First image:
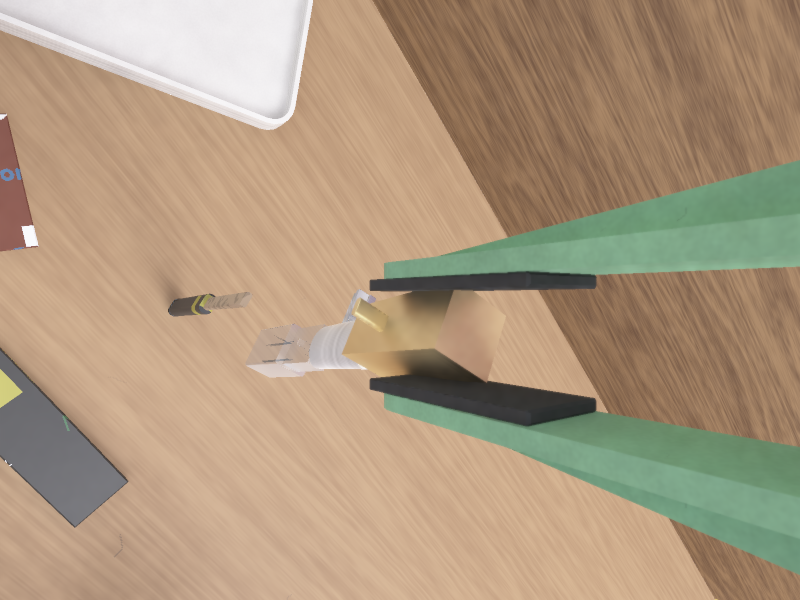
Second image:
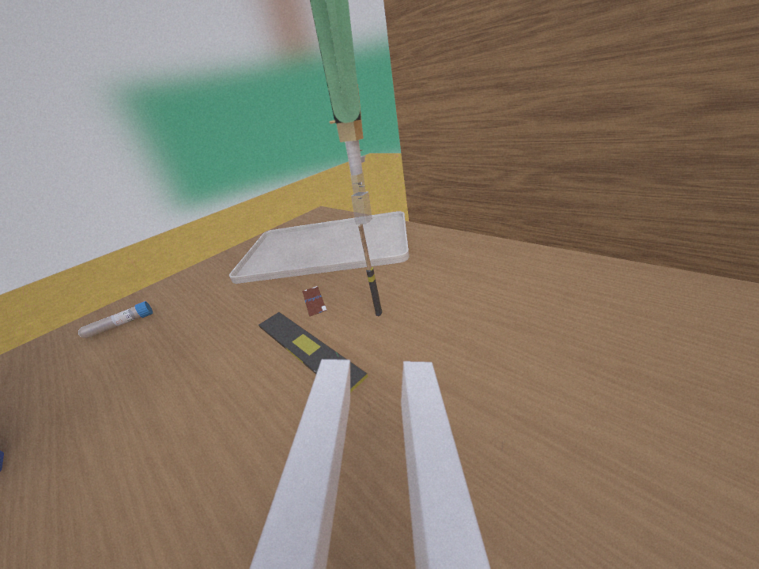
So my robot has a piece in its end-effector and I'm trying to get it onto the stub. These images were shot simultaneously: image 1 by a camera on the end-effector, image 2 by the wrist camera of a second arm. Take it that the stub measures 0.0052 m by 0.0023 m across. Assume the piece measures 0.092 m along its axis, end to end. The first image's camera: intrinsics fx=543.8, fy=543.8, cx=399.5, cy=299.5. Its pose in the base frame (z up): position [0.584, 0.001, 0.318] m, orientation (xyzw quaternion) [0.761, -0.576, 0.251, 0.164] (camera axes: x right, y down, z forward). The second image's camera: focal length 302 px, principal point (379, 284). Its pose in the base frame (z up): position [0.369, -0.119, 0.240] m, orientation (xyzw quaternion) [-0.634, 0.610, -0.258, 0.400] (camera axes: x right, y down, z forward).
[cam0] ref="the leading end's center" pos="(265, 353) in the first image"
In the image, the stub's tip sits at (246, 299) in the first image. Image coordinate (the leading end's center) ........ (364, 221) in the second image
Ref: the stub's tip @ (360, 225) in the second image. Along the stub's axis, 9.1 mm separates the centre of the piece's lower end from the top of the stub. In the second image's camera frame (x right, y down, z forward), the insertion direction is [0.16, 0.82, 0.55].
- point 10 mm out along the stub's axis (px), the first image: (257, 298)
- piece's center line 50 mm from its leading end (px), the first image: (350, 344)
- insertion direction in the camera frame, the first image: [-0.57, 0.04, 0.82]
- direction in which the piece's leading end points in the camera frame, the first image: [-0.61, 0.12, 0.78]
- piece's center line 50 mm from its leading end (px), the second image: (353, 154)
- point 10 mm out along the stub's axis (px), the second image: (358, 214)
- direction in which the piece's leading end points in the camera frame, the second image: [0.12, 0.87, 0.47]
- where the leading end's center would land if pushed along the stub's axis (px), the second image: (366, 232)
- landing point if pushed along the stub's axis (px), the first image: (255, 352)

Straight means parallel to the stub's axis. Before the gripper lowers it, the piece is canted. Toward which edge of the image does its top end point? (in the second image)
Right

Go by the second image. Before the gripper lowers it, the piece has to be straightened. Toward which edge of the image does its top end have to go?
Left

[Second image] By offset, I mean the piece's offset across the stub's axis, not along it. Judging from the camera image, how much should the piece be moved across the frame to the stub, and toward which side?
3.5 mm toward the left

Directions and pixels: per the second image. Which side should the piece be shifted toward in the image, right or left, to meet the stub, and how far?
Left, 3.5 mm

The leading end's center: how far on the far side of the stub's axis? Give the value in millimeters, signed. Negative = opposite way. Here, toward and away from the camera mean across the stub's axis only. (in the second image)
-17.4

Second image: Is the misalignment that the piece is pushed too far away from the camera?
No

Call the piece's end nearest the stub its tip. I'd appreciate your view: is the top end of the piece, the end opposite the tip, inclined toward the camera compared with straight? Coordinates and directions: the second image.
No

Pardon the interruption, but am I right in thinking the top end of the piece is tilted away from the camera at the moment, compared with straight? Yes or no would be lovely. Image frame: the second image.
Yes

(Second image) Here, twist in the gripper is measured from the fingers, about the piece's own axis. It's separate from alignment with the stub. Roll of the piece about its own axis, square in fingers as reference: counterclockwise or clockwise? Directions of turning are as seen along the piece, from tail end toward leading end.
clockwise

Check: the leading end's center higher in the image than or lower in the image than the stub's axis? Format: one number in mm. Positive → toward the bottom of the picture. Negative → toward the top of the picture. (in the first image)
17.5

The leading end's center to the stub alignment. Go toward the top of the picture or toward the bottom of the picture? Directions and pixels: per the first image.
up
